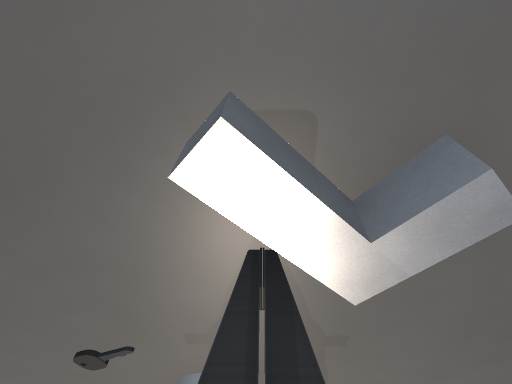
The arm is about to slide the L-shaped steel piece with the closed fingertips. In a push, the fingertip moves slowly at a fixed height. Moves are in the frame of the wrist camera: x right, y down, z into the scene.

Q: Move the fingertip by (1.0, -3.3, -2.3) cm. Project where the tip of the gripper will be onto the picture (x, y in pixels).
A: (289, 184)

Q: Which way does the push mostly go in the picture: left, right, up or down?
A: up

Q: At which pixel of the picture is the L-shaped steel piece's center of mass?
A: (338, 209)

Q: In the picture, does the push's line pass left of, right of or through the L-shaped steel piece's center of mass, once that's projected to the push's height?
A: Left of it

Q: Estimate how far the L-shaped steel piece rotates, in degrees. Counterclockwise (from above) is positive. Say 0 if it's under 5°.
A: -27
